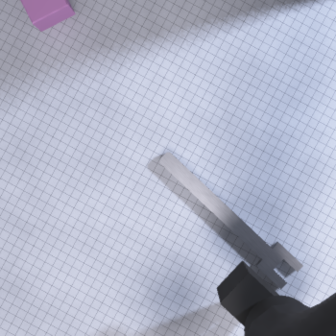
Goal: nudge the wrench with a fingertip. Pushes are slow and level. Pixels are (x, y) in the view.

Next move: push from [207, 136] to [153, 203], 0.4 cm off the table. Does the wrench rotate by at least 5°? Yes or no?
Yes
